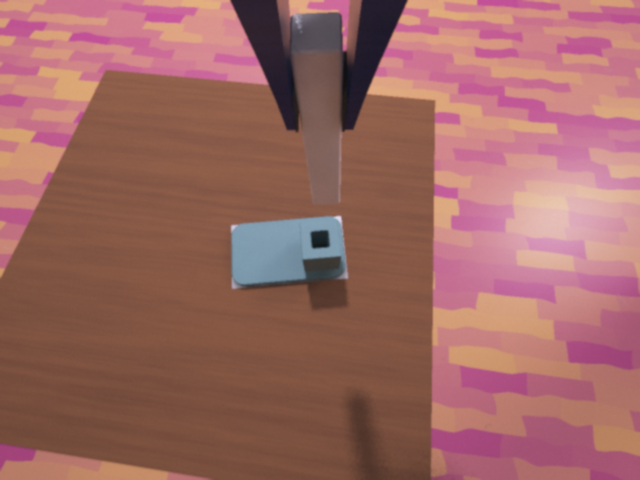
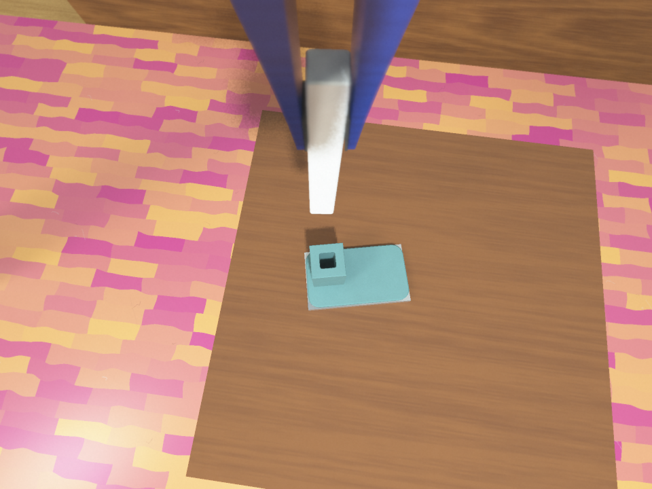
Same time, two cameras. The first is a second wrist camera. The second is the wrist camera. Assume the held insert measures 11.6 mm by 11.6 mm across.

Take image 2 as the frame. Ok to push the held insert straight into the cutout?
No. Swing the held insert's back end 2.3° left, pivoting on its tip. Turn it 4.8° counterclockwise, as seen from its back end. Move the held insert 3 mm right and 6 mm towards the camera. Then slide it straight in.

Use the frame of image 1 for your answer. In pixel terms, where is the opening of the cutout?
[320, 239]

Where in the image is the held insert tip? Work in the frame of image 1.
[326, 192]

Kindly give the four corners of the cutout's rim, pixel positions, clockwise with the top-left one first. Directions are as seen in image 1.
[310, 231], [328, 229], [330, 247], [311, 248]

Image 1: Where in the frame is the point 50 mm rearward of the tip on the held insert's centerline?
[321, 118]

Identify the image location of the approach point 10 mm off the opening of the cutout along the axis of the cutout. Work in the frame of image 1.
[320, 234]

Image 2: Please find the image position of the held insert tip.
[321, 203]

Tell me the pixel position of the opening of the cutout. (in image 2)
[327, 260]

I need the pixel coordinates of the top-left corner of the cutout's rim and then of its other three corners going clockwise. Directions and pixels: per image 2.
[318, 253], [334, 251], [336, 267], [320, 268]

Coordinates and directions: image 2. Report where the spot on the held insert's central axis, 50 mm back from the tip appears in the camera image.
[324, 140]

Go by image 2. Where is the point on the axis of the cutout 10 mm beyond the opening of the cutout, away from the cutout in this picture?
[327, 256]

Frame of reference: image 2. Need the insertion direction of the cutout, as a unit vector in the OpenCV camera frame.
[0.00, 0.31, 0.95]

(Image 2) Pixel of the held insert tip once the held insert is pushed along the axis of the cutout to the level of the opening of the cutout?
[323, 252]

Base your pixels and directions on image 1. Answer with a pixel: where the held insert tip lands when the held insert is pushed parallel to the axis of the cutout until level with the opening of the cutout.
[324, 248]

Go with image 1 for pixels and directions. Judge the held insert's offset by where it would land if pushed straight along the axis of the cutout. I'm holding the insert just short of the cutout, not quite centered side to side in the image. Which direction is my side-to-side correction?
Leftward.

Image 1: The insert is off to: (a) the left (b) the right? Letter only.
b
